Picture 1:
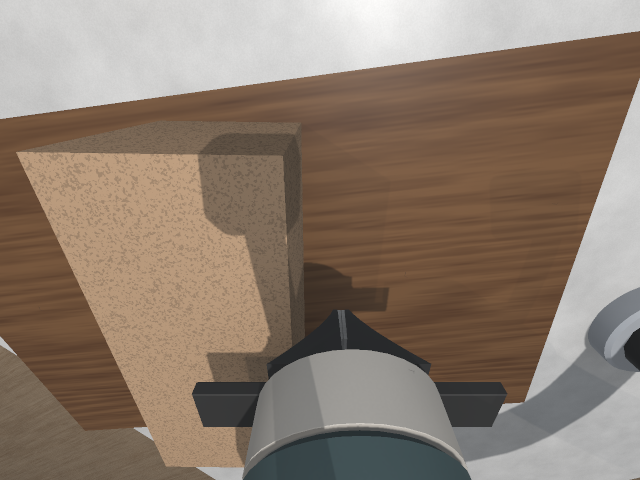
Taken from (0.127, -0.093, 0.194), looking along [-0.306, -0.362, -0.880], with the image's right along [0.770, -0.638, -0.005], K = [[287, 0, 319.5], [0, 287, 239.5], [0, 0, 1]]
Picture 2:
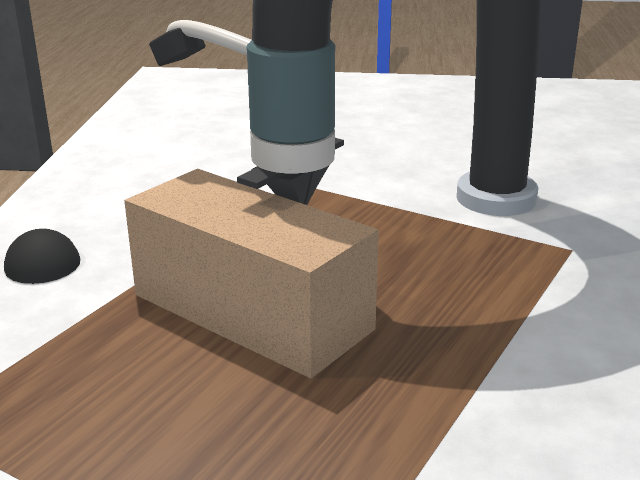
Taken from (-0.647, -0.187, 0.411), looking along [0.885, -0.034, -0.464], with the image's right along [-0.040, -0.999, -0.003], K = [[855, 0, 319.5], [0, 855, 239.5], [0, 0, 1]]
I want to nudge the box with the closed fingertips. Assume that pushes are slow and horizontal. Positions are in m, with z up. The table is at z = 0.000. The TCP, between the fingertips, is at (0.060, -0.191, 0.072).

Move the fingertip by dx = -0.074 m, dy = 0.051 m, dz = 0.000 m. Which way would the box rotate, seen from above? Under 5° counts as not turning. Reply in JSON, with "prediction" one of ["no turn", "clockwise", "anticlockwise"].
{"prediction": "no turn"}

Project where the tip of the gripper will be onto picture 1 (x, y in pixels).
(186, 330)

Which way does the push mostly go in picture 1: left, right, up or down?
left

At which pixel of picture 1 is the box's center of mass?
(231, 300)
